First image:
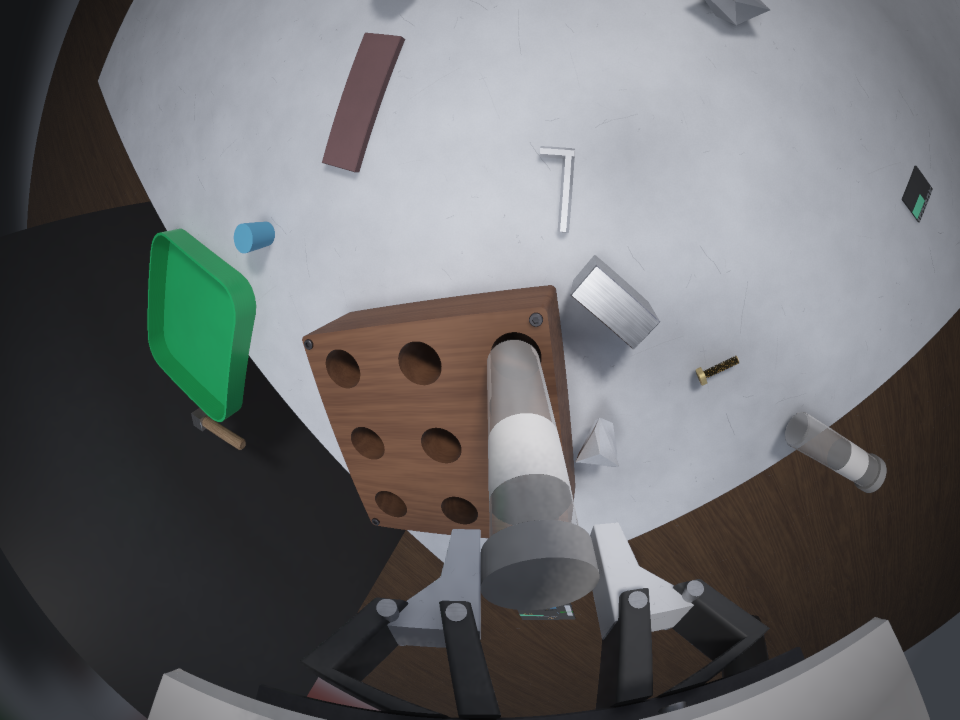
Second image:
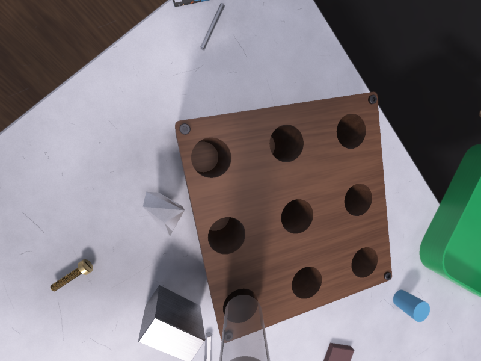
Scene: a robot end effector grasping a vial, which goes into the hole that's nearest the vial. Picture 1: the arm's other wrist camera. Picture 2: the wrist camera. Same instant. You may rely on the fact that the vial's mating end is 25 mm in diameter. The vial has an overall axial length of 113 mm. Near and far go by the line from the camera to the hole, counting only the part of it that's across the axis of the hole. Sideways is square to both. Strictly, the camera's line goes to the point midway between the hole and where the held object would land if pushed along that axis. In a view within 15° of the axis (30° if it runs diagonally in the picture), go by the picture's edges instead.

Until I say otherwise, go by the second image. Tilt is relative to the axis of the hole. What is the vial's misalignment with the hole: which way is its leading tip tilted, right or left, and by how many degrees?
Right, 12 degrees

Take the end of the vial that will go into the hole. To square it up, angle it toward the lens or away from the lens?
Toward the lens

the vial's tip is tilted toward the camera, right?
no

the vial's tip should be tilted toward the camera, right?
yes
